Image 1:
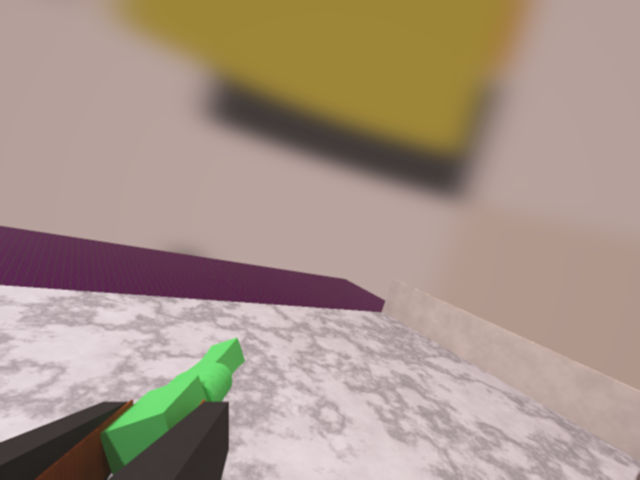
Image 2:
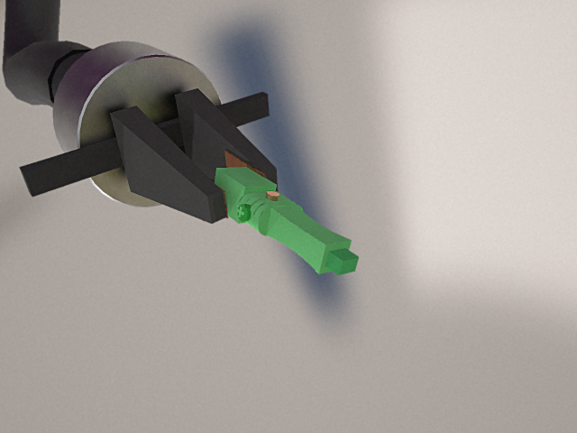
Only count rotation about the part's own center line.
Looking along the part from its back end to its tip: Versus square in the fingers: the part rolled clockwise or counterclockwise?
Counterclockwise
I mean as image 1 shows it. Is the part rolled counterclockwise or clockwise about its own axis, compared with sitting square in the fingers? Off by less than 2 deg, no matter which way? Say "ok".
Counterclockwise
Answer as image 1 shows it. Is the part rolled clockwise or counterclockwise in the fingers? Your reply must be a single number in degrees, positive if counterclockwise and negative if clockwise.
18.4
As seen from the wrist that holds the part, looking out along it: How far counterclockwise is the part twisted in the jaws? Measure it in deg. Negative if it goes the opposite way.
18.4
